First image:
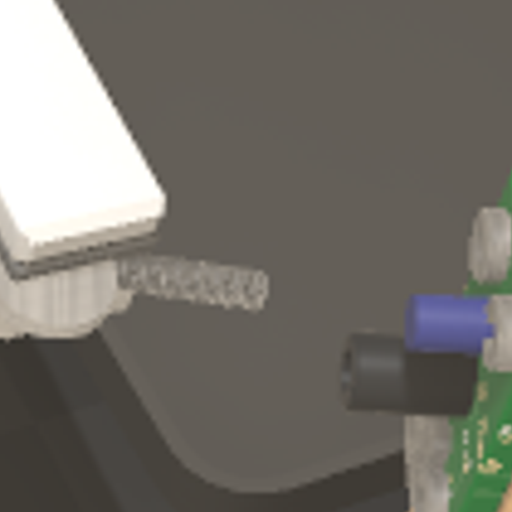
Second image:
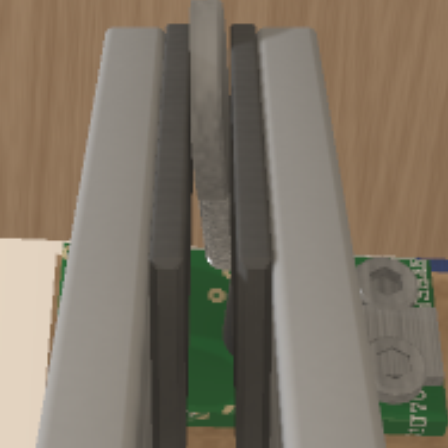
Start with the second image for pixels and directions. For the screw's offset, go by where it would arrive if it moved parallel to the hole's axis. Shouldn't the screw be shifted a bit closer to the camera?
No
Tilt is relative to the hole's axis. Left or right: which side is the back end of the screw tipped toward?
Left
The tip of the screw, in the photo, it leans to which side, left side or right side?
right
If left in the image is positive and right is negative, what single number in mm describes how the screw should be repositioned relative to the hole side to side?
-4 mm
